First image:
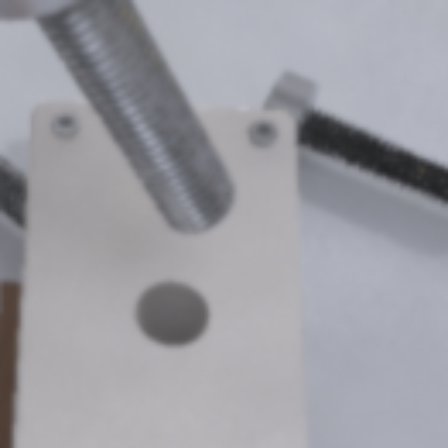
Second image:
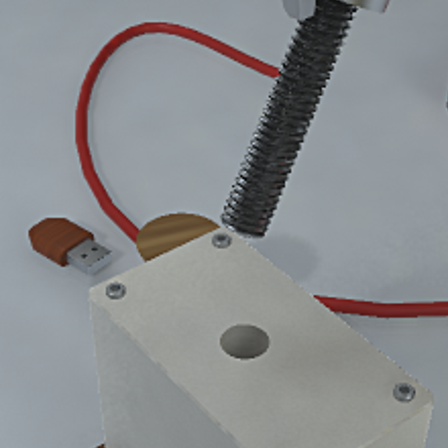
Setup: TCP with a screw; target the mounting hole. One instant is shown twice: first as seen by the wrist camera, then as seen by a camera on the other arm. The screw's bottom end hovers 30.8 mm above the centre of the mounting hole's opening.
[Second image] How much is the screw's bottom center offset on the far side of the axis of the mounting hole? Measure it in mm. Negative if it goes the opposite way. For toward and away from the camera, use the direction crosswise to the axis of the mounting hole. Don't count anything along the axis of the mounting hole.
+1.4
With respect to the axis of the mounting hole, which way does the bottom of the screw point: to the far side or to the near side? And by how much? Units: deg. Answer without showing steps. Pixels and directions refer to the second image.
Near side, 18°
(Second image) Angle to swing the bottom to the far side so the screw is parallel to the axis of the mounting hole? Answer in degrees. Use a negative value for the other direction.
+18
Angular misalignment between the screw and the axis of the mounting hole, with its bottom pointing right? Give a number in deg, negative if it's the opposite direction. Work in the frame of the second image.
-19
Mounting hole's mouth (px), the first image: [172, 313]
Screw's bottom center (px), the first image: [200, 202]
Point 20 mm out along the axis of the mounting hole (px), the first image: [189, 237]
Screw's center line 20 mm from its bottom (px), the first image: [145, 111]
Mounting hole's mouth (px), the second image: [244, 341]
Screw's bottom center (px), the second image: [242, 228]
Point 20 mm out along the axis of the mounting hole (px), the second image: [246, 273]
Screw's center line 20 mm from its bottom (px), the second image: [278, 137]
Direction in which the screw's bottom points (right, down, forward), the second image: [-0.35, 0.83, 0.43]
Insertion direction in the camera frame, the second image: [-0.01, 0.71, 0.70]
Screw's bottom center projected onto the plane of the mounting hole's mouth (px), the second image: [239, 336]
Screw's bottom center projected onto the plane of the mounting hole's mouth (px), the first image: [172, 324]
